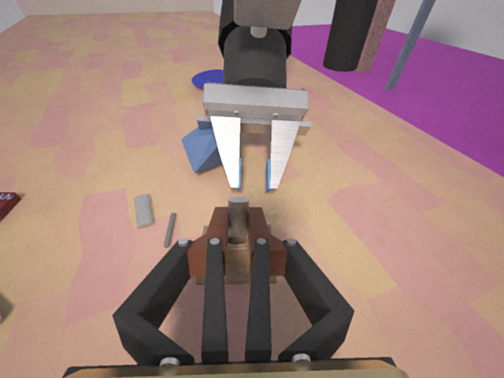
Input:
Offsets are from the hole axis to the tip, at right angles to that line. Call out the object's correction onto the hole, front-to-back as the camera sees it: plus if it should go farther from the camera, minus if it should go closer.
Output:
-2 mm
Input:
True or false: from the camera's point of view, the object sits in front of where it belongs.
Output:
False
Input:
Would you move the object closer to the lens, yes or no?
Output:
Yes
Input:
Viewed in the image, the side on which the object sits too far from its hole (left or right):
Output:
Right
